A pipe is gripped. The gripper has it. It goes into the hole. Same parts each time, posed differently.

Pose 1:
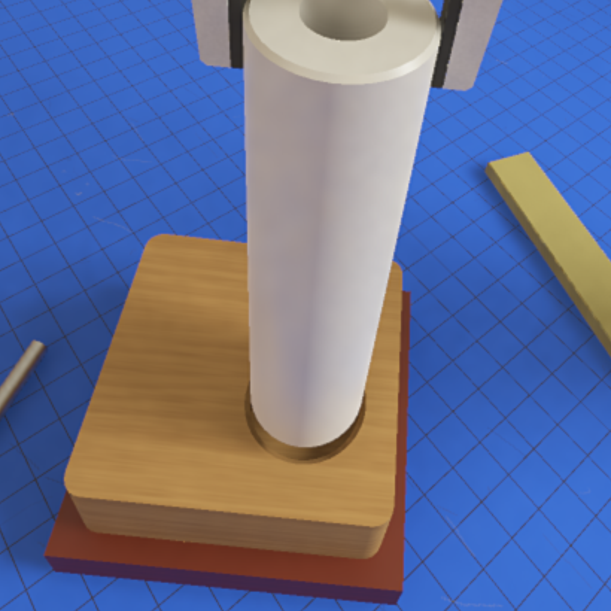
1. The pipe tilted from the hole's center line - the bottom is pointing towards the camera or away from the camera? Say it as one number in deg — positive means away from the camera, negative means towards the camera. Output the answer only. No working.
0.0
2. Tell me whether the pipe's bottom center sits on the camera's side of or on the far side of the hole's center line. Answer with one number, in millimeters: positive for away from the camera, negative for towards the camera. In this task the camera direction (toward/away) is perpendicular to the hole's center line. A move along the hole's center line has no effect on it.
0
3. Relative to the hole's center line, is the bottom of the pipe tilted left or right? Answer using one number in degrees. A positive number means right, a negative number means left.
0.0

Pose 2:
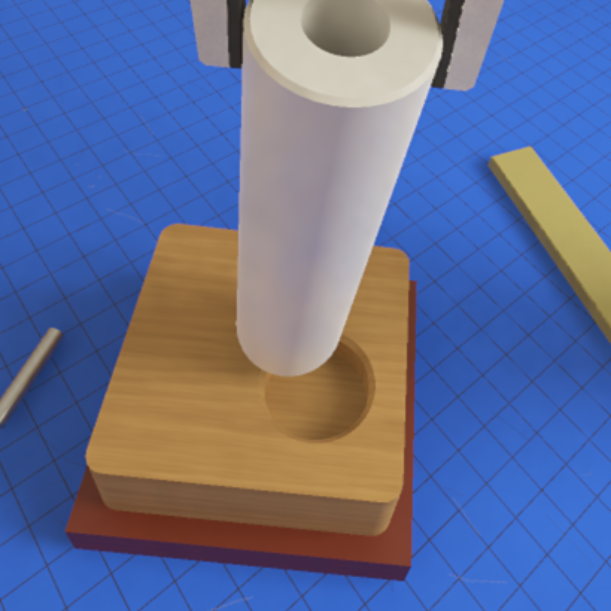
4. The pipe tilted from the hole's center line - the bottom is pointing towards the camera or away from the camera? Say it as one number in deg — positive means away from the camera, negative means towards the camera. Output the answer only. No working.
9.3
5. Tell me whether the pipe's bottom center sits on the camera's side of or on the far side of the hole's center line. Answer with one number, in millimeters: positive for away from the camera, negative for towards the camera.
13
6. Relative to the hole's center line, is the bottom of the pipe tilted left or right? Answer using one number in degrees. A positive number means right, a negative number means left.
-3.1

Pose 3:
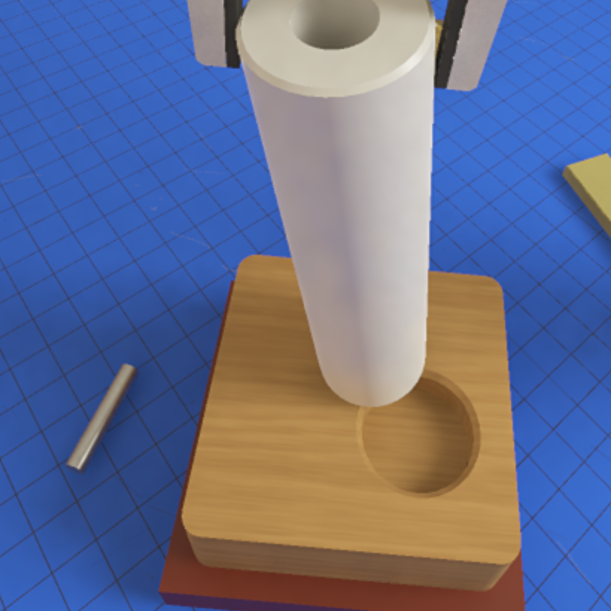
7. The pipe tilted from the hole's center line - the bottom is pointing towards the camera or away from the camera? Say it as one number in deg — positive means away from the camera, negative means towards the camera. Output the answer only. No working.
5.5
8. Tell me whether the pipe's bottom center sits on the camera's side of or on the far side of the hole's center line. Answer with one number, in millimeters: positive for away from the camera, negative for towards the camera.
17
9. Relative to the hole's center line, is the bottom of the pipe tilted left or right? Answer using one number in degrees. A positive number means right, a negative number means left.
5.3

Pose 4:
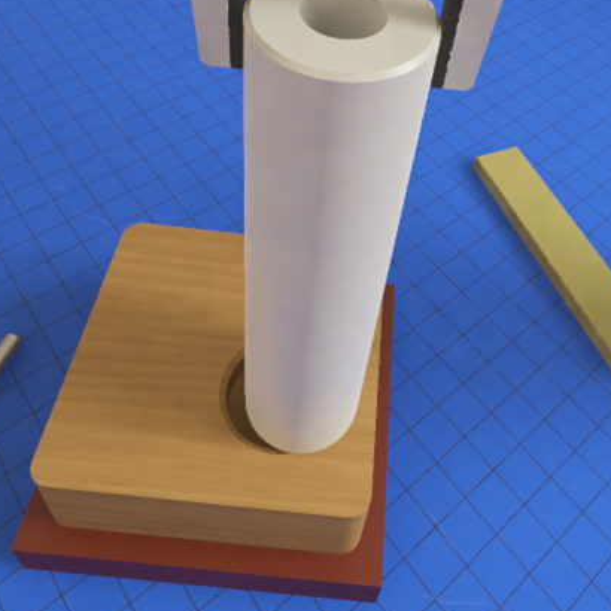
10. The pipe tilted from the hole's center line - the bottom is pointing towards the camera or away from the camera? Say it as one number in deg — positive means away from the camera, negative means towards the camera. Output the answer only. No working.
0.3
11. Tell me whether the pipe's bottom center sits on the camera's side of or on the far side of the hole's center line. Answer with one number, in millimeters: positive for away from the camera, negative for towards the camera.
-2
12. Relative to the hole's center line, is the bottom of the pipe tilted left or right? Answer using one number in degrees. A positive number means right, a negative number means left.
-0.5

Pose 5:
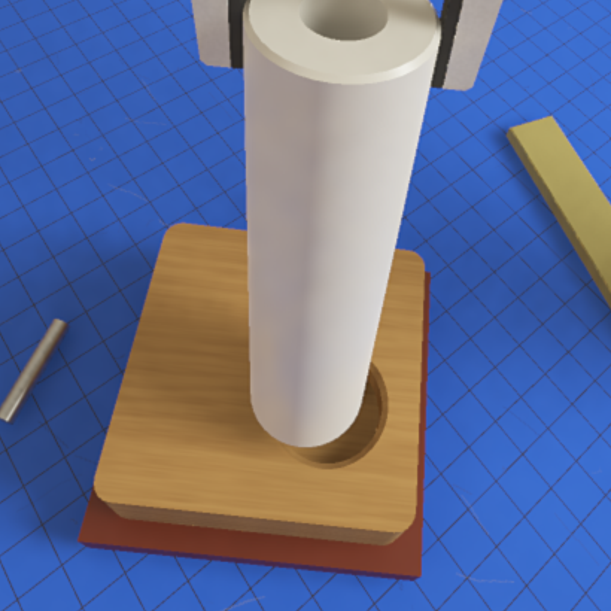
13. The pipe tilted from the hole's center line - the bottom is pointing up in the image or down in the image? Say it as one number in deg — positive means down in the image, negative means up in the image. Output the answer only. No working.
9.0
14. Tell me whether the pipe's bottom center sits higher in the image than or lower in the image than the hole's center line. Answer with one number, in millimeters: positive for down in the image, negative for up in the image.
-1

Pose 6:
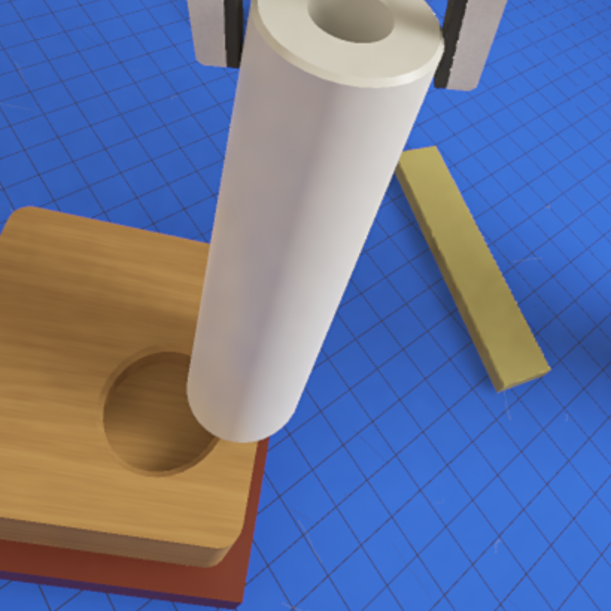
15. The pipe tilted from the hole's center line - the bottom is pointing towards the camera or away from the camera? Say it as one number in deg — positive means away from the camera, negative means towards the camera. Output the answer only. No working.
-4.8
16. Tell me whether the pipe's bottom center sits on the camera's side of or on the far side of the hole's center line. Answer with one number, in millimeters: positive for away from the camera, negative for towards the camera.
10
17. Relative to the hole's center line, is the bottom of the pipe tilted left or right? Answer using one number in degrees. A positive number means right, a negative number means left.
2.7

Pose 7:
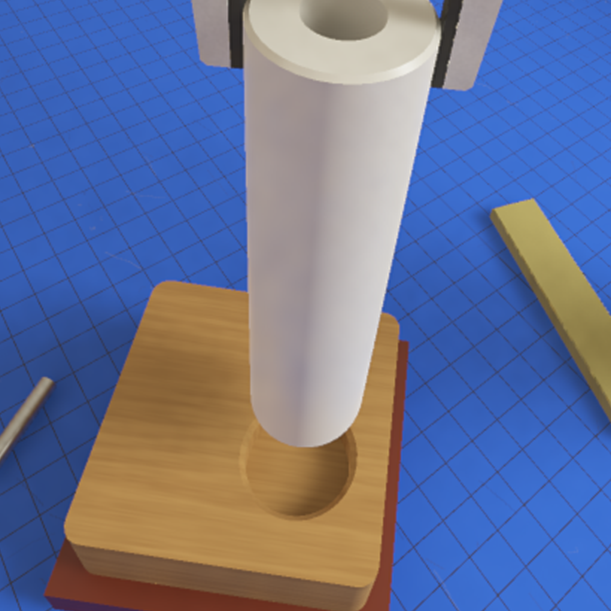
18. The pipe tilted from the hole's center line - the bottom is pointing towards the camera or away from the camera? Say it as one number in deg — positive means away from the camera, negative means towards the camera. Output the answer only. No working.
0.0
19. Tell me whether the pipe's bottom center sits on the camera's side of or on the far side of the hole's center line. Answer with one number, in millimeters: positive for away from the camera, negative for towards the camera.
9
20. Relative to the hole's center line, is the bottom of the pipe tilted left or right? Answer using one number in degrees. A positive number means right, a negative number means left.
0.0

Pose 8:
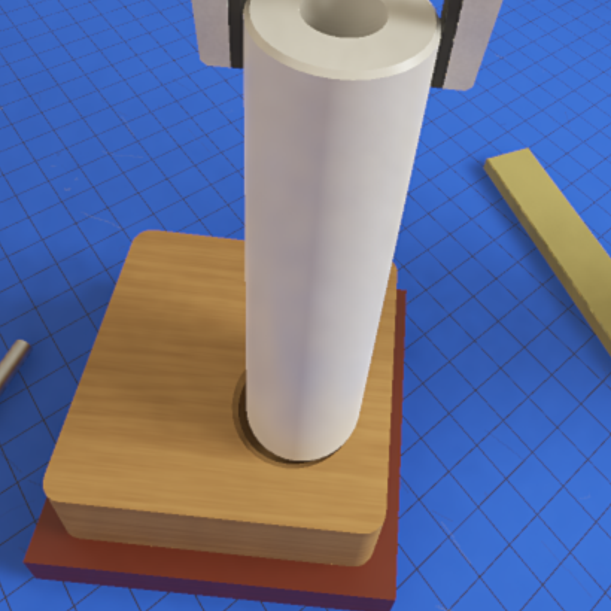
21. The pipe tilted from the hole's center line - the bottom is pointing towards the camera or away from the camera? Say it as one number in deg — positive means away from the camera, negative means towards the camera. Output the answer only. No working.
-1.8
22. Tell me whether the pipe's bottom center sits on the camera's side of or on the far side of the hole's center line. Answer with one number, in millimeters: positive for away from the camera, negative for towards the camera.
0
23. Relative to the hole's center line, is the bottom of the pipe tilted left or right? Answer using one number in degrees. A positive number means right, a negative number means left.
-0.3
